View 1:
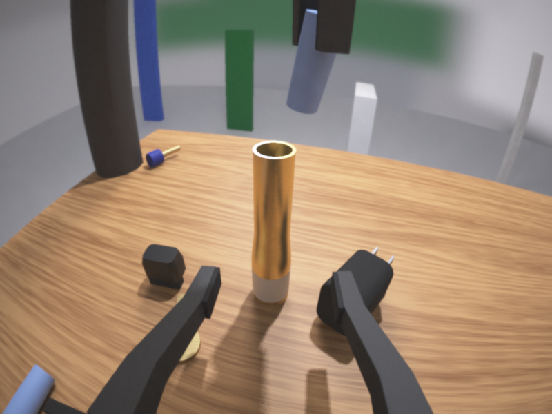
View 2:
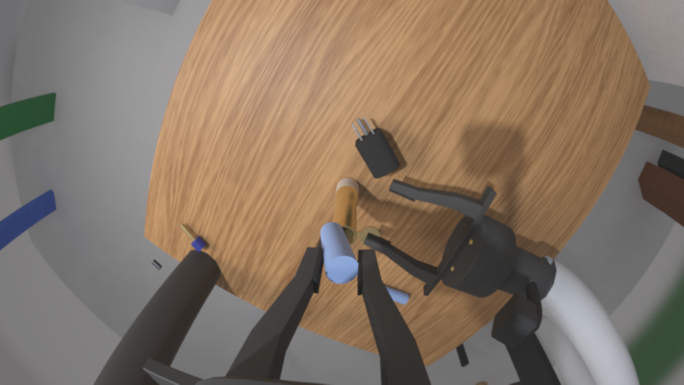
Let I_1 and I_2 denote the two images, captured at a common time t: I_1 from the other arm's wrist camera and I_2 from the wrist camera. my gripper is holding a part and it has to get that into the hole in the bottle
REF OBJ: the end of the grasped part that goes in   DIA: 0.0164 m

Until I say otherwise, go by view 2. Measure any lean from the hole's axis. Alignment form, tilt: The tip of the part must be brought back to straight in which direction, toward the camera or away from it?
The tip must be brought back 7° toward the camera.

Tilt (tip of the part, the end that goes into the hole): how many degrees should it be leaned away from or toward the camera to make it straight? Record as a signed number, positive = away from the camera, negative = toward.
-7°

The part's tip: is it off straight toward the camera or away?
Away, by 7°.

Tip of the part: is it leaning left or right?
Left.

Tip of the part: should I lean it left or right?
Right.

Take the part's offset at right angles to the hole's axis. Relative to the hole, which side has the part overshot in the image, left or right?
Left

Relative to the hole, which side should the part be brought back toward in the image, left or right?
Right

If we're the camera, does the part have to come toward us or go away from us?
away from us
